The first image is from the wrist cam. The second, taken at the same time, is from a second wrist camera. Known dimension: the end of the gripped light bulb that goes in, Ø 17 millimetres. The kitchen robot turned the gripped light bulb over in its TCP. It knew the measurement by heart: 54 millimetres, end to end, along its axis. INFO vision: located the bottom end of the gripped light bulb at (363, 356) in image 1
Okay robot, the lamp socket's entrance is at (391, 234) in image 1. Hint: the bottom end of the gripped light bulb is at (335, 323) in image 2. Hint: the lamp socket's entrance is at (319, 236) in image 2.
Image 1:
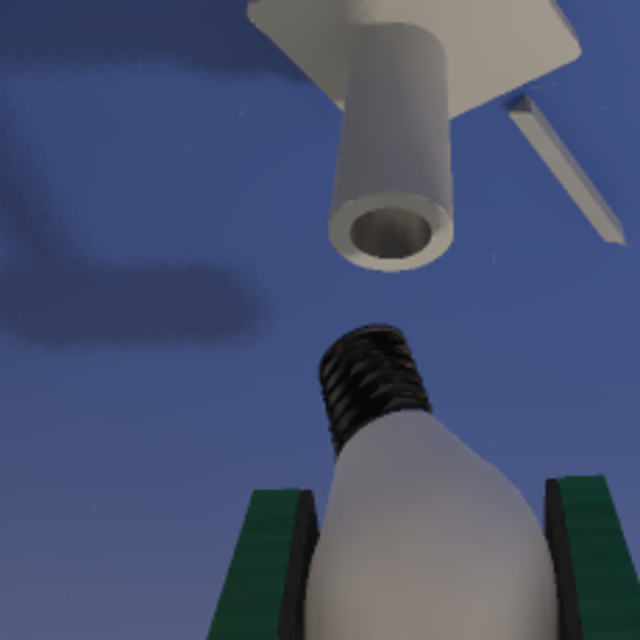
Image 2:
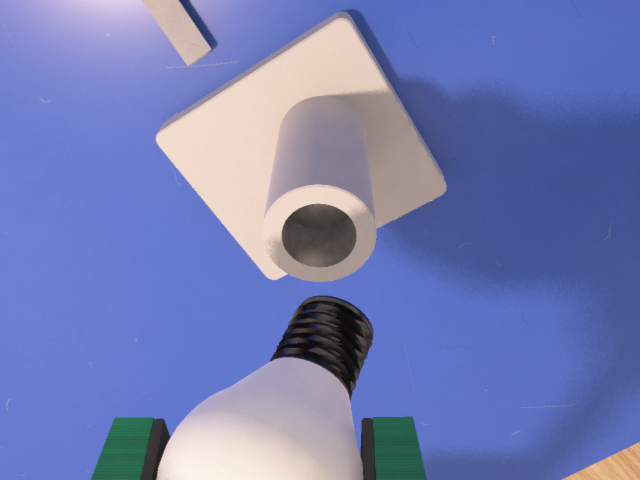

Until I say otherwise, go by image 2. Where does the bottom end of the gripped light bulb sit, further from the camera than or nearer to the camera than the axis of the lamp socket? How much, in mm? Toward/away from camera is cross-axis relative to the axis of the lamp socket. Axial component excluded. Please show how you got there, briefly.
Image 2: leading end at (335, 323), lamp socket at (319, 236)
Image 1: leading end at (363, 356), lamp socket at (391, 234)
Let g be the gap along the axis, d the offset away from image 2's camera, and s the offset to the right in image 2
s ≈ 3.8 mm
In image 2 it looks 17.5 mm out along the axis: 0.53 g + 0.85 d - 0.02 s = 17.5
In image 1 it looks 20.6 mm out along the axis: 0.81 g - 0.59 d + 0.04 s = 20.6
Solving: g = 27.7 mm, d = 3.4 mm
Answer: 3.4 mm further

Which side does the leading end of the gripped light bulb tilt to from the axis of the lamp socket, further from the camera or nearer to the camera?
Nearer

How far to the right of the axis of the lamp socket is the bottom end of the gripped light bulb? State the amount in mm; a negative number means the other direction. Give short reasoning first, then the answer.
Leading end at (335, 323), lamp socket at (319, 236)
Gap along the axis ≈ 27.7 mm
Pushed straight in, it lands at (335, 248)
Its miss has a component of 16.1 px to the right
Scale that way ≈ 4.23 px/mm
Offset = 16.1 / 4.23 = 3.8 mm
Answer: 3.8

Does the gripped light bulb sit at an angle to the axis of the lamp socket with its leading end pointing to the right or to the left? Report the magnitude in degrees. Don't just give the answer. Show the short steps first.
Leading end at (335, 323)
30 mm back along its center line: (278, 449)
If it were straight, that would be at (335, 441)
The difference has a component of 57.6 px to the left
At about 6.0 px/mm, that's 57.6 / 6.0 = 9.6 mm
Its back end leans asin(9.6 / 30) = 19° that way, so its leading end points to the right
Answer: 19° right
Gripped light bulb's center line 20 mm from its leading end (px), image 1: (395, 467)
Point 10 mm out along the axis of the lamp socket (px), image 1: (389, 276)
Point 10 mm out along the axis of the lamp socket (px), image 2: (318, 260)
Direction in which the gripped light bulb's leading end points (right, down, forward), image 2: [0.34, -0.62, 0.71]
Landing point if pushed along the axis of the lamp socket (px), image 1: (372, 224)
